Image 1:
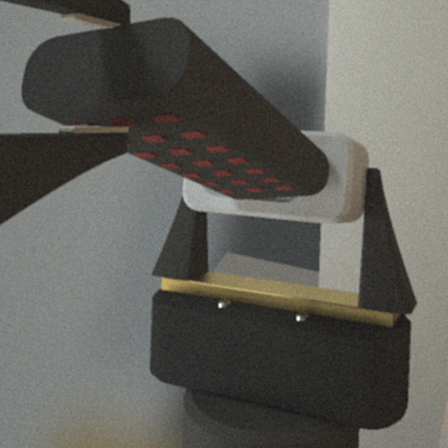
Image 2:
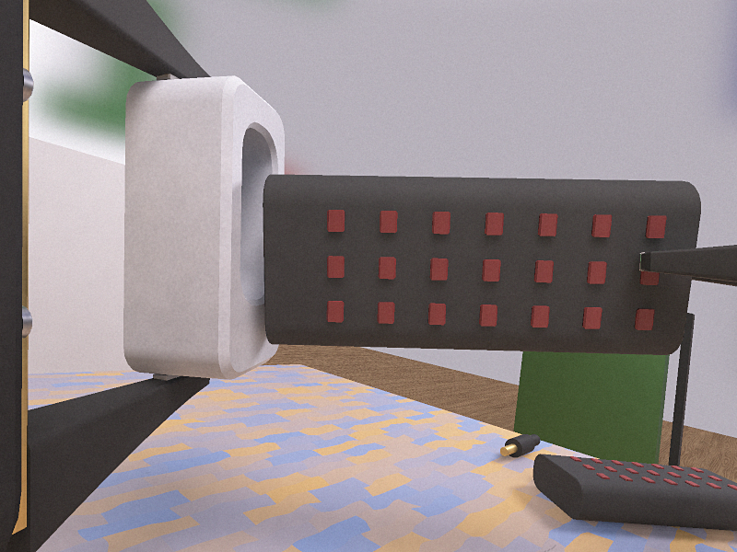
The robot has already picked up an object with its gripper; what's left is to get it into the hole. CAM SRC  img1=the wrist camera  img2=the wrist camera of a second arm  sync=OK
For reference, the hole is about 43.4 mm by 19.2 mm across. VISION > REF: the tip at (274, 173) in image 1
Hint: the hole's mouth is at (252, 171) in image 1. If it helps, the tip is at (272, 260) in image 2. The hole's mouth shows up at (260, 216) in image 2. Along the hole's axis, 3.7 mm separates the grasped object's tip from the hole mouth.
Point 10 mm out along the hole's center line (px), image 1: (240, 169)
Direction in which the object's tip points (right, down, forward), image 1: [0.32, 0.30, 0.90]
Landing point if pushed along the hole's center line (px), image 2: (259, 259)
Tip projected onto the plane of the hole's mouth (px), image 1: (278, 174)

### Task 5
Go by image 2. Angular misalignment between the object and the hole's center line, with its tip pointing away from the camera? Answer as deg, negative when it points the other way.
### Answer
-9

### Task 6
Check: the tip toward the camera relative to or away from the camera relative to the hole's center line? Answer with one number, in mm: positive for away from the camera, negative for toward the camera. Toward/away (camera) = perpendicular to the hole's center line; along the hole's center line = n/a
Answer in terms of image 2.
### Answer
-1

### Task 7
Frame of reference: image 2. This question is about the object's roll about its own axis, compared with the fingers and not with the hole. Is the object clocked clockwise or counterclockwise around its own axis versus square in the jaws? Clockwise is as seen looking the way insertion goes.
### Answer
Counterclockwise

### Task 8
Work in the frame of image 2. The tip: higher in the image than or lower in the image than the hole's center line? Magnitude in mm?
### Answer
Lower, 11 mm

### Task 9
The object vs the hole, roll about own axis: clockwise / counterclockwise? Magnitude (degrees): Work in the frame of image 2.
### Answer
Counterclockwise, 8°

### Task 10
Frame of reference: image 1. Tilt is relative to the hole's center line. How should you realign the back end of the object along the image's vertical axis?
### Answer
Tilt it down

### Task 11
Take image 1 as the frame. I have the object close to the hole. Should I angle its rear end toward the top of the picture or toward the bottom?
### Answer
Bottom
